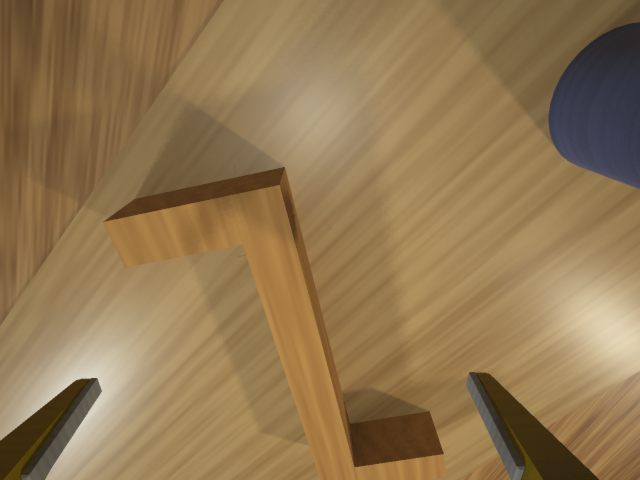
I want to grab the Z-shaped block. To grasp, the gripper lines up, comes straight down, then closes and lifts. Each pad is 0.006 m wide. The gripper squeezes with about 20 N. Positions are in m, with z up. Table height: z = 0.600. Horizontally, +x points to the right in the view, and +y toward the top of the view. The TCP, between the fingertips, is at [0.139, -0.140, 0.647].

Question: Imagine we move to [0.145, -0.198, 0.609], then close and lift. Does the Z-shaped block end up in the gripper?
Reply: Yes.

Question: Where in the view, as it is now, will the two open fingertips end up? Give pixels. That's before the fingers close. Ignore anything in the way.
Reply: [188, 414] and [427, 410]

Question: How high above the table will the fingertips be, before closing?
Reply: 0.009 m
